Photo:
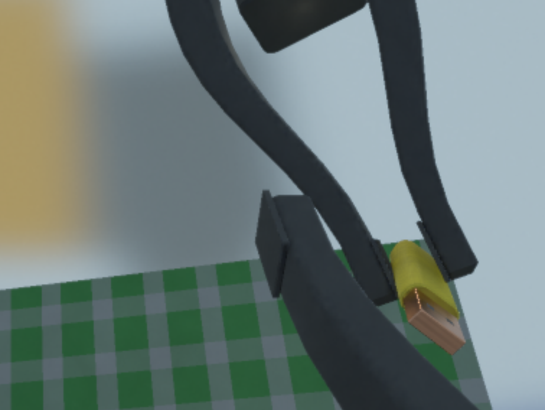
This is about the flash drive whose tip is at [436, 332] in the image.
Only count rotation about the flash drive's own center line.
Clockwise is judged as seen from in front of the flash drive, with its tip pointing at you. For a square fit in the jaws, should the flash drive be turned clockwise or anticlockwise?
clockwise
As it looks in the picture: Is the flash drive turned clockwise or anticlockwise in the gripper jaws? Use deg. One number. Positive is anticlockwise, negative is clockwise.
26
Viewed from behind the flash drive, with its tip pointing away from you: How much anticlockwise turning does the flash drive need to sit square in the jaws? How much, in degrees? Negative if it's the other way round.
26
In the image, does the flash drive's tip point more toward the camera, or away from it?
toward
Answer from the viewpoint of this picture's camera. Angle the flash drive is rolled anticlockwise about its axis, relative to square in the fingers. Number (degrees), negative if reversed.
26
